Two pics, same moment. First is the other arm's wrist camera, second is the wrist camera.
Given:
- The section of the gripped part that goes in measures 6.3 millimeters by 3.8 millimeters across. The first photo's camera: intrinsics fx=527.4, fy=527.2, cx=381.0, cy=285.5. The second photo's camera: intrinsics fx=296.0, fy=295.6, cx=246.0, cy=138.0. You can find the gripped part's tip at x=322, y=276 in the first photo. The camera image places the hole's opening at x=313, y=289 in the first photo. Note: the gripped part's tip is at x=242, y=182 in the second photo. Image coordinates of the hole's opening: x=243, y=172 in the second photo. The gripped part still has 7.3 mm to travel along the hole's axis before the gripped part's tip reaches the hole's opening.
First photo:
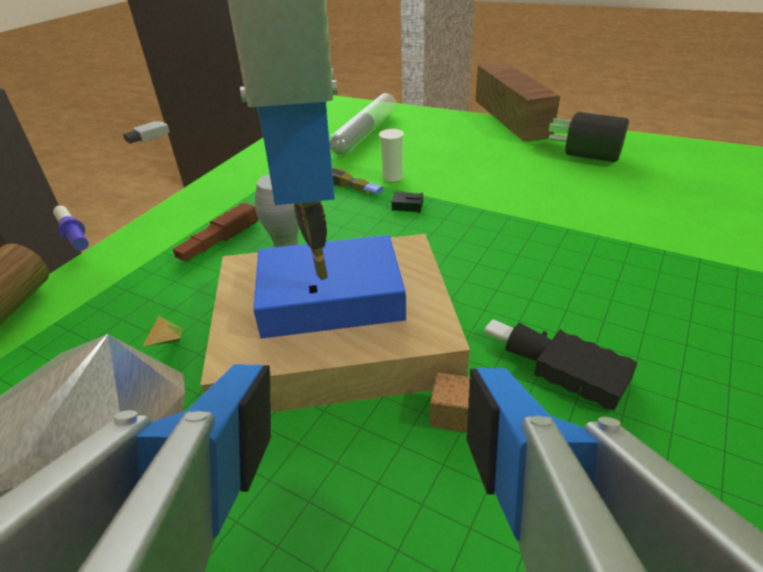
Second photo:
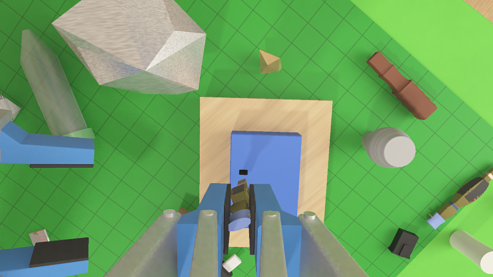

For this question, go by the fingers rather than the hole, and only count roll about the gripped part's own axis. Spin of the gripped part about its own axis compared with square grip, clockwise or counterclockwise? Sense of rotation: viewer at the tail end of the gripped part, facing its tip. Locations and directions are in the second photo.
Counterclockwise
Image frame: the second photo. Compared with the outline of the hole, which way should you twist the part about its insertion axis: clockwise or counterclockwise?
Twist it clockwise.
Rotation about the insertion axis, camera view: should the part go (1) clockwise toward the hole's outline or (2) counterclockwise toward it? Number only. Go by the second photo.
1
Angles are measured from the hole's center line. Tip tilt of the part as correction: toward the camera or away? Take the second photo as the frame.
As correction, the tip should be tilted 3° toward the camera.
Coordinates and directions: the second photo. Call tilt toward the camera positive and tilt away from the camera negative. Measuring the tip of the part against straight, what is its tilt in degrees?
-3°
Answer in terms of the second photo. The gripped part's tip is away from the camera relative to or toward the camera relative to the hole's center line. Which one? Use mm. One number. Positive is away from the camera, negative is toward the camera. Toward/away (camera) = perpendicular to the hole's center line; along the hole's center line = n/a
5.2
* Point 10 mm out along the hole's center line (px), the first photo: x=310, y=272
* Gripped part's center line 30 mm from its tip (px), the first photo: x=311, y=222
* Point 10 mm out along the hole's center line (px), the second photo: x=243, y=176
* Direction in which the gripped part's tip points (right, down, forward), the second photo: [0.01, -0.10, 0.99]
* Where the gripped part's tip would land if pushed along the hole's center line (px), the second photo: x=242, y=179
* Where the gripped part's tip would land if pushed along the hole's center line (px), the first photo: x=323, y=288
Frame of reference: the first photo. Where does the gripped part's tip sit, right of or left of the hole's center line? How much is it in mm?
Right, 5.2 mm
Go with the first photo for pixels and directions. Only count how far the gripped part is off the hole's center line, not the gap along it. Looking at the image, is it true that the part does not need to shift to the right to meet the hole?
Yes
